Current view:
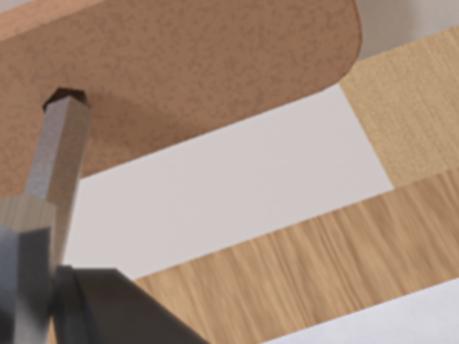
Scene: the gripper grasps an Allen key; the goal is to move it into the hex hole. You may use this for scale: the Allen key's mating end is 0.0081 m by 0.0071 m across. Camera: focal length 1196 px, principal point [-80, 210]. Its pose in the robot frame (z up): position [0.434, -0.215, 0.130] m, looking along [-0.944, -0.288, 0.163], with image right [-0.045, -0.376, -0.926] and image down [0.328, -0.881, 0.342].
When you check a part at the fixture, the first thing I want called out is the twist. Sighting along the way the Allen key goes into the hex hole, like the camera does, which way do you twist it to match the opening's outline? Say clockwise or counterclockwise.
counterclockwise
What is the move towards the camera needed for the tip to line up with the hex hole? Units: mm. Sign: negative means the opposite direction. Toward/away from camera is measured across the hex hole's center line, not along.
0.1
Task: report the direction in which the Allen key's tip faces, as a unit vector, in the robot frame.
[-0.94, 0.20, -0.27]
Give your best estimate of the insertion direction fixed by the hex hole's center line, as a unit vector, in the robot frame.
[-0.99, 0.12, 0.00]
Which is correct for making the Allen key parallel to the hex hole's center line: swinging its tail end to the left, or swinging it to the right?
Right
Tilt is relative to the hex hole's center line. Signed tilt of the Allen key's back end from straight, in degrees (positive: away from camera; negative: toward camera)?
+6°
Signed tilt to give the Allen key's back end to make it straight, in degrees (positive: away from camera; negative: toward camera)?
-6°
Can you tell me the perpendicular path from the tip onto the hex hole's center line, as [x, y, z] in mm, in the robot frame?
[0.0, 0.1, 0.0]
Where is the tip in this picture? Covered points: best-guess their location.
[69, 116]
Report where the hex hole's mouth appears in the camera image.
[67, 109]
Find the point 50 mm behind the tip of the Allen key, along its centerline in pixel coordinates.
[21, 319]
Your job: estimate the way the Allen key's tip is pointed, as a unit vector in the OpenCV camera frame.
[0.22, -0.58, 0.78]
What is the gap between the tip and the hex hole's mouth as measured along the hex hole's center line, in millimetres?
3.1 mm
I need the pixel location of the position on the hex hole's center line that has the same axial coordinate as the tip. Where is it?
[69, 116]
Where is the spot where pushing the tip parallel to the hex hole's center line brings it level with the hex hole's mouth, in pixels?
[67, 109]
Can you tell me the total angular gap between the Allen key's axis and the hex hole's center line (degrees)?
17°
